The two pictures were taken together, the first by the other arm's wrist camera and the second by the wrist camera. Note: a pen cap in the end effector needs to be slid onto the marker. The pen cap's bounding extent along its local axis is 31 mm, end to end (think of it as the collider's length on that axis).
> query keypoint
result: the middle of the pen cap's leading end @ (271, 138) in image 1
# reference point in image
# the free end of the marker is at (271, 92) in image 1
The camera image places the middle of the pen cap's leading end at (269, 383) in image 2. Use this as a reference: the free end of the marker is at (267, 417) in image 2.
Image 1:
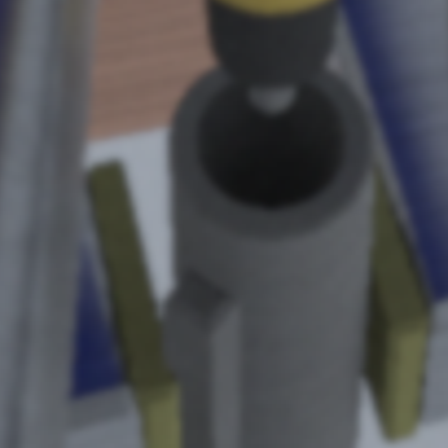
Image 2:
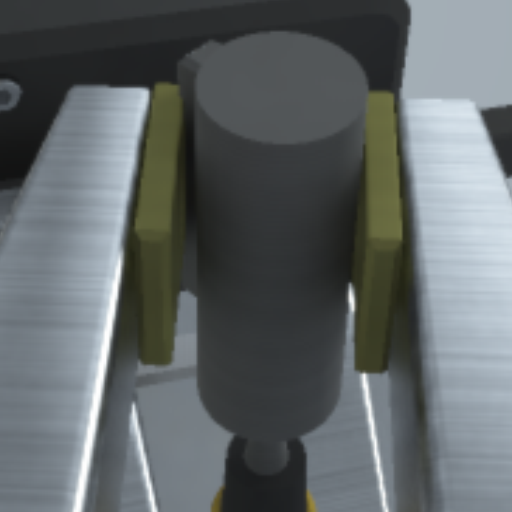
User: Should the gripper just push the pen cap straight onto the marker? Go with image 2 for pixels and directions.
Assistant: Yes. It's lined up and straight, so slide it straight on.
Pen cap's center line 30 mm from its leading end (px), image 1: (269, 415)
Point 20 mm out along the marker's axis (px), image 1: (270, 292)
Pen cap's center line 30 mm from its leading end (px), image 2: (281, 95)
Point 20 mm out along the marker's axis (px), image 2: (275, 245)
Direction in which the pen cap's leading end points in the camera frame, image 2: [-0.04, 0.80, 0.60]
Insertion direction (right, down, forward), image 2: [-0.04, 0.80, 0.60]
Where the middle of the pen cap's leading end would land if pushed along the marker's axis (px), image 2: (267, 417)
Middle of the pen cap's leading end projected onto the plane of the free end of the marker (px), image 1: (271, 92)
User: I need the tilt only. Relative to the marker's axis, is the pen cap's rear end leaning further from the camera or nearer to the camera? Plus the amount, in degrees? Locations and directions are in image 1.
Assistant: 0.0°
